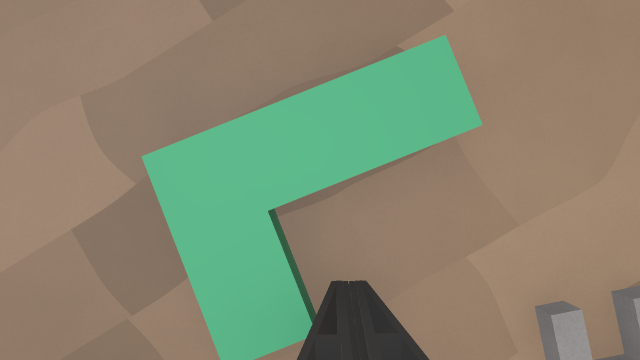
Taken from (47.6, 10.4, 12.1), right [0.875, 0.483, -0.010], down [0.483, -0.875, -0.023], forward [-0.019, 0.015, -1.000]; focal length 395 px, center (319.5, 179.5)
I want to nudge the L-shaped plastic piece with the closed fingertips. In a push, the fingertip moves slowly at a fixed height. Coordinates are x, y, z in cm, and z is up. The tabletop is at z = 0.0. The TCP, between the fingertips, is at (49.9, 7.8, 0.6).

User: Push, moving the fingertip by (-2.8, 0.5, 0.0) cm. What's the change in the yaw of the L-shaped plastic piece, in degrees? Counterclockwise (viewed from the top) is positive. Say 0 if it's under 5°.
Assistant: -18
